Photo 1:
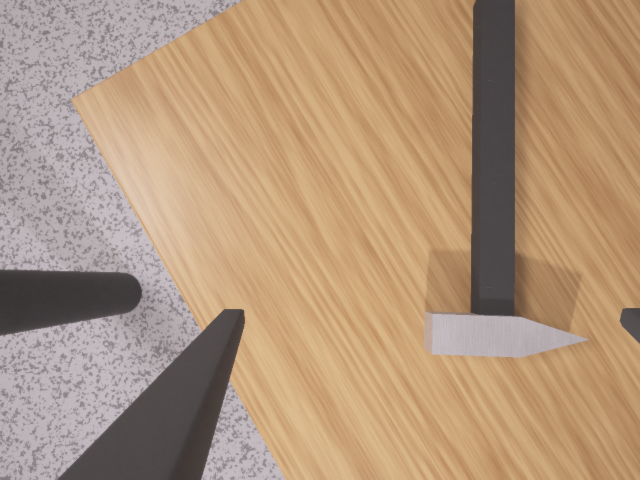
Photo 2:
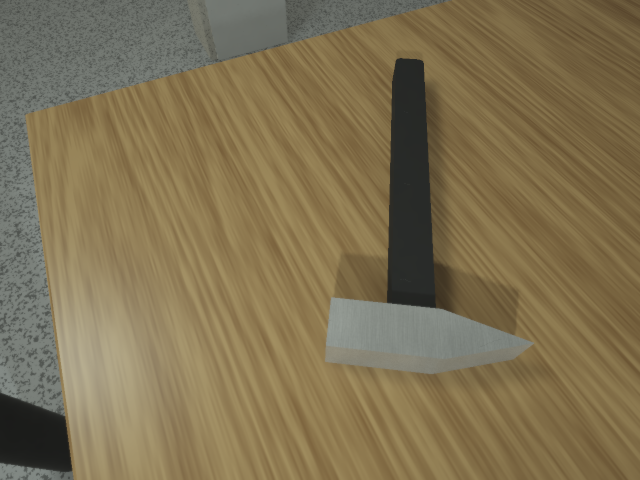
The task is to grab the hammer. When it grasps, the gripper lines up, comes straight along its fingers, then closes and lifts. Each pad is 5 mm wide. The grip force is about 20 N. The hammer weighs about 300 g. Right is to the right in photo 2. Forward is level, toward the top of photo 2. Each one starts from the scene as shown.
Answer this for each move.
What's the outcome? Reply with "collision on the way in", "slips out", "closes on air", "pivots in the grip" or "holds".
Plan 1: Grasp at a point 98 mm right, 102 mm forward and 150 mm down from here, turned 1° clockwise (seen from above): pivots in the grip
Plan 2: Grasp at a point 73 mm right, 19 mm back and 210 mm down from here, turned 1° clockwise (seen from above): collision on the way in
